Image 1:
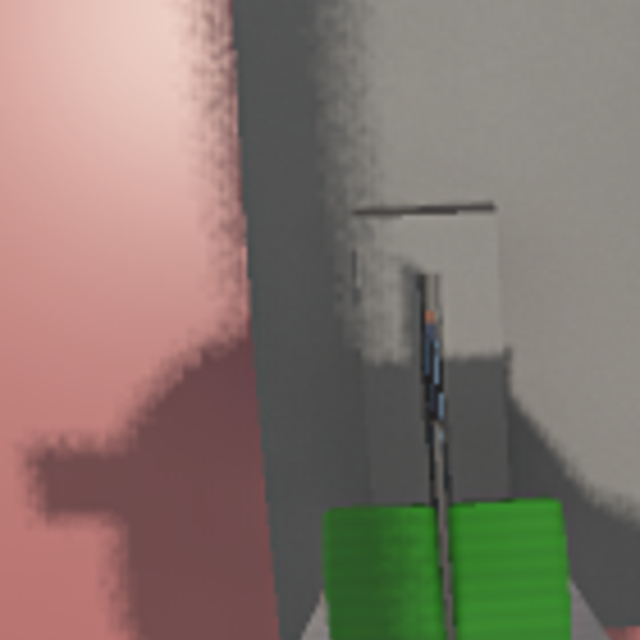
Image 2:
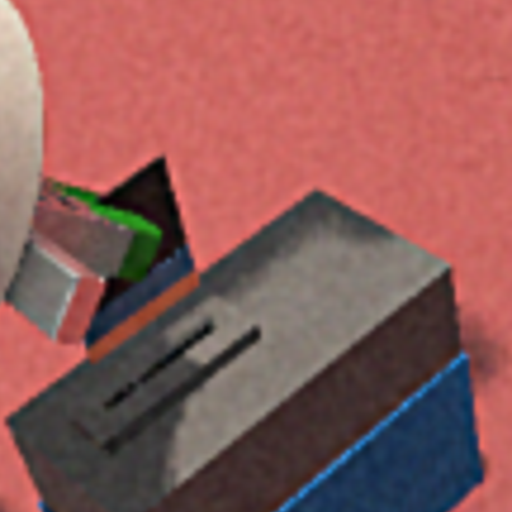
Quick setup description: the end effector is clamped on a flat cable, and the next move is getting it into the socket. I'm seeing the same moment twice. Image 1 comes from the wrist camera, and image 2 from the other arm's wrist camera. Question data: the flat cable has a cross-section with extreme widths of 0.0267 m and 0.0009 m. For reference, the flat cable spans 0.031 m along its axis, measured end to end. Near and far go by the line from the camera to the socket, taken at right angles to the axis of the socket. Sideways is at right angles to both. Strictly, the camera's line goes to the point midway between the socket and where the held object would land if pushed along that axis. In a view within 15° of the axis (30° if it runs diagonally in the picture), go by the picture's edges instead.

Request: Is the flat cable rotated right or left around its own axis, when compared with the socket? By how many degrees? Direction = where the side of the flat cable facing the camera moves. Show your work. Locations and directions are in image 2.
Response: Across its leading end, its midline runs from (92, 362) to (197, 284)
Matched to the socket, that would run from (92, 362) to (197, 284)
So it's rolled about 0°
So: 0 degrees

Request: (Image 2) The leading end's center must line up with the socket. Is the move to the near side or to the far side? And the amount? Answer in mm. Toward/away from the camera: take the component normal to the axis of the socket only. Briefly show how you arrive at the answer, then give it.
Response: Image 2: leading end at (146, 322), socket at (160, 365)
Image 1: leading end at (438, 448), socket at (435, 408)
Let g be the gap along the axis, d the offset away from image 2's camera, and s the offset to the right in image 2
s ≈ 0.0 mm
In image 2 it looks 8.5 mm out along the axis: 0.72 g + 0.69 d = 8.5
In image 1 it looks 0.0 mm across the axis (right is positive): -0.9 d + 0.44 s = 0.0
Solving: g = 11.8 mm, d = 0.0 mm
So: 0.0 mm

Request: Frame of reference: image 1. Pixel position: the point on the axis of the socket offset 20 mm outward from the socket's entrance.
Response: (440, 480)

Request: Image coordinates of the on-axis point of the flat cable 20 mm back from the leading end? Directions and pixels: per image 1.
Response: (443, 532)

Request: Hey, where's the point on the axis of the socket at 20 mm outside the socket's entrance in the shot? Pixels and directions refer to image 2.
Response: (135, 291)

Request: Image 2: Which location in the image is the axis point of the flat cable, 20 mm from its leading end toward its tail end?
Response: (120, 243)

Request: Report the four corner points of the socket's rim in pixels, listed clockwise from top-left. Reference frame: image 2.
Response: (102, 405), (210, 323), (216, 327), (108, 409)

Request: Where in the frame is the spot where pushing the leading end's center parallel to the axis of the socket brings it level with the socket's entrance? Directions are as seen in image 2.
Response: (160, 365)

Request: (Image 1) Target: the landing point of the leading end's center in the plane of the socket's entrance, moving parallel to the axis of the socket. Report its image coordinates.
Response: (435, 408)

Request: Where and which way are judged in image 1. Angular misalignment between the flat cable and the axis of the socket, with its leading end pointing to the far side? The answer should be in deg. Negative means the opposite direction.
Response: 0
